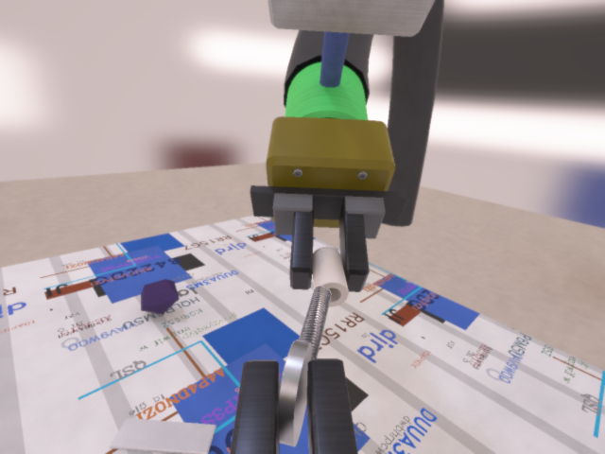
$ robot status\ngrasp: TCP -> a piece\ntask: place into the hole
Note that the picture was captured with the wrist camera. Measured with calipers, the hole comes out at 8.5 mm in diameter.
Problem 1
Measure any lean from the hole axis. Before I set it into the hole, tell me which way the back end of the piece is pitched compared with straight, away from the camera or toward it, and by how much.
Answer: Toward the camera by 3.7°

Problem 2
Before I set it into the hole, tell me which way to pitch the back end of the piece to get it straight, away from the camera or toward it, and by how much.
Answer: Away from the camera by 3.7°

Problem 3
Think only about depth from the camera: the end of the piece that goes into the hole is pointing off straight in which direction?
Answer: Away from the camera

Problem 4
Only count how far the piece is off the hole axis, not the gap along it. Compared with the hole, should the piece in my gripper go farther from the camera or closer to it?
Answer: It should go farther from the camera.

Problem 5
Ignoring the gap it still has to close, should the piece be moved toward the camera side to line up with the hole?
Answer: No

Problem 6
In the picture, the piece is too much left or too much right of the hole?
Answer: Too much left

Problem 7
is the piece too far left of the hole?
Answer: yes

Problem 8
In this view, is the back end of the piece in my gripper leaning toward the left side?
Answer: Yes
